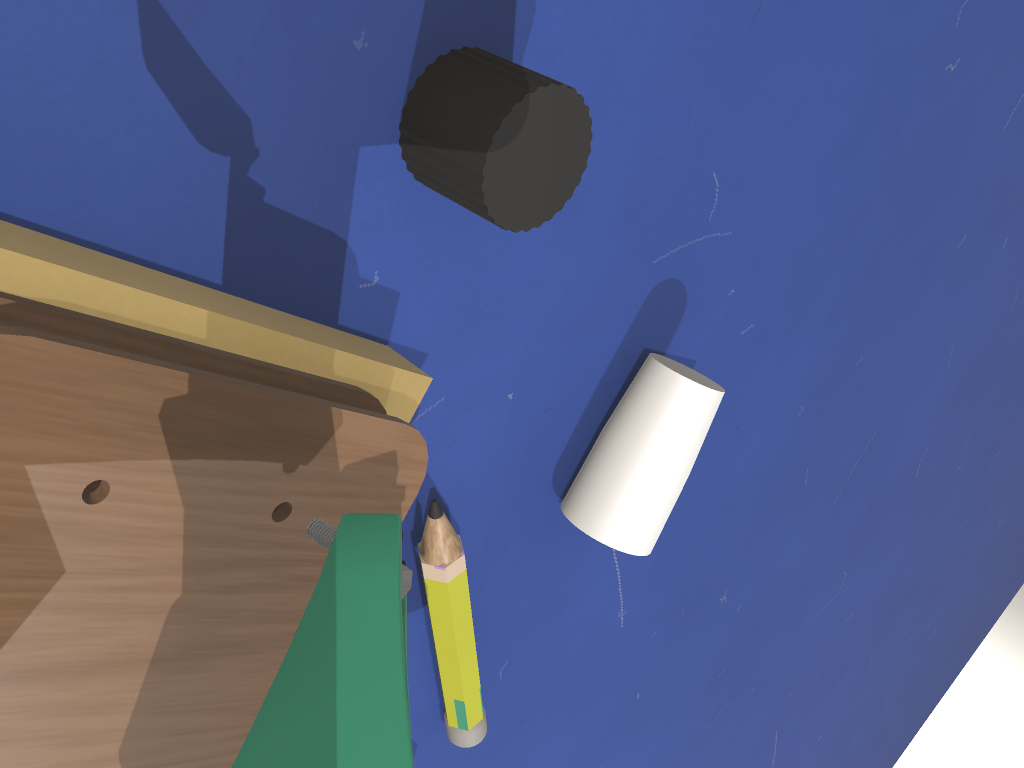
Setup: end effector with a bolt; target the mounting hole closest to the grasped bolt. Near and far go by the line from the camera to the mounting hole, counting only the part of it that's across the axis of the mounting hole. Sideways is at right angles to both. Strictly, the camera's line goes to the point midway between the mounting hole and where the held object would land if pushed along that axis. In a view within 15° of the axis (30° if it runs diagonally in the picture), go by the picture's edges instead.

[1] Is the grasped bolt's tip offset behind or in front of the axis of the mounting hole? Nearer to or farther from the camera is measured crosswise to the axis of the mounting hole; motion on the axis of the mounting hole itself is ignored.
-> In front
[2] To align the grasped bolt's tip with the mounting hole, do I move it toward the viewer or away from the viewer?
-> Away
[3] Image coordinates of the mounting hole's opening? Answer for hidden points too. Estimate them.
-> (282, 512)
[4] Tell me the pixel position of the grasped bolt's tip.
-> (314, 527)
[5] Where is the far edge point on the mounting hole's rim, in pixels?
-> (287, 517)
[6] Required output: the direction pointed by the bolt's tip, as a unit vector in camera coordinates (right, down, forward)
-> [-0.76, -0.41, 0.50]
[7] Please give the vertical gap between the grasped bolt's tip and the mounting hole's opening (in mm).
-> 6.9
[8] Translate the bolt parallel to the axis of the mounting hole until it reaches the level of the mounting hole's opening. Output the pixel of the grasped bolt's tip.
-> (285, 500)
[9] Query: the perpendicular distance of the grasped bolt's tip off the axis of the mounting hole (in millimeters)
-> 2.0
